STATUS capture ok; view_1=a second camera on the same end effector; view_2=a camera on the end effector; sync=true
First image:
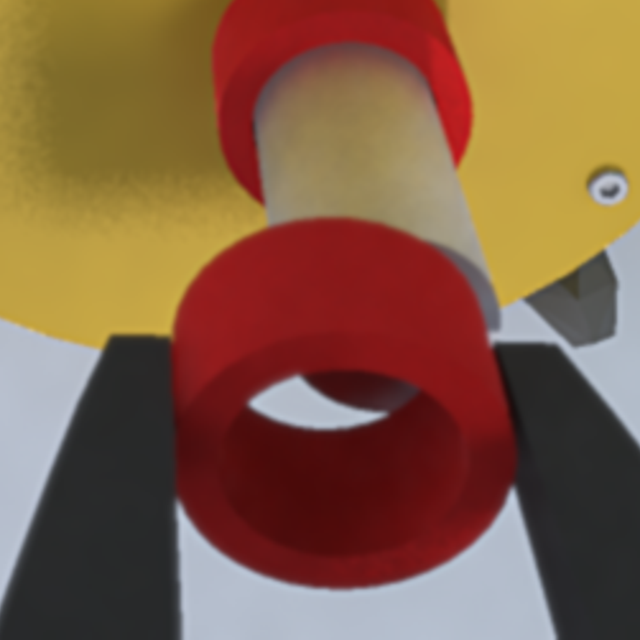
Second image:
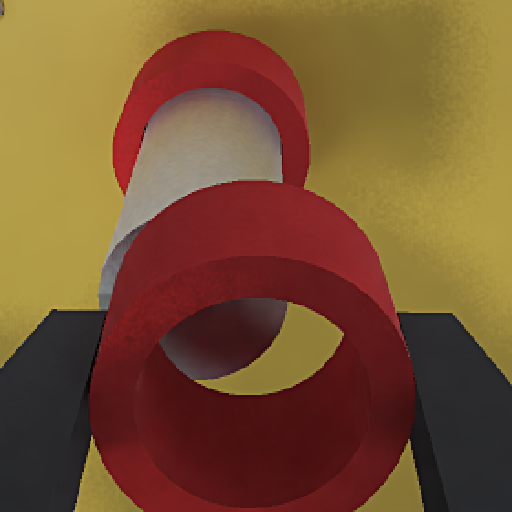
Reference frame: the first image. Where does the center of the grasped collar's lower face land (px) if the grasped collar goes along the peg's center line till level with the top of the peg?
(324, 328)
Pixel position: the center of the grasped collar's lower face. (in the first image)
(327, 341)
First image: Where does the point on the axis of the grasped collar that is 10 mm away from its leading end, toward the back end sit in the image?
(337, 426)
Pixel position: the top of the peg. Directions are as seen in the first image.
(391, 327)
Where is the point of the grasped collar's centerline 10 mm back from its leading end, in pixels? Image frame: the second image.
(252, 372)
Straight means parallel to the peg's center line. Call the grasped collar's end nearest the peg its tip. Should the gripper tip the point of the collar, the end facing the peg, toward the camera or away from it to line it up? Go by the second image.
Toward the camera
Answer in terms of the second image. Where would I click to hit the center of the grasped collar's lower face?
(250, 306)
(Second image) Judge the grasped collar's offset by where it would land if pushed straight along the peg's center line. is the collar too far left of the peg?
no
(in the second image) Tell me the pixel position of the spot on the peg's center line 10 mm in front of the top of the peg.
(184, 364)
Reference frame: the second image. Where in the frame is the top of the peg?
(193, 298)
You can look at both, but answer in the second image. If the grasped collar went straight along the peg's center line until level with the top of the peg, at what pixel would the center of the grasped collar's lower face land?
(251, 296)
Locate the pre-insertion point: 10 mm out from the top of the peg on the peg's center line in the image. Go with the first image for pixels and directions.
(409, 407)
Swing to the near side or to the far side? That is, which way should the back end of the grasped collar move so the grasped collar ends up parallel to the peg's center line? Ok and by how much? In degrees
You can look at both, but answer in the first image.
1 degree to the near side
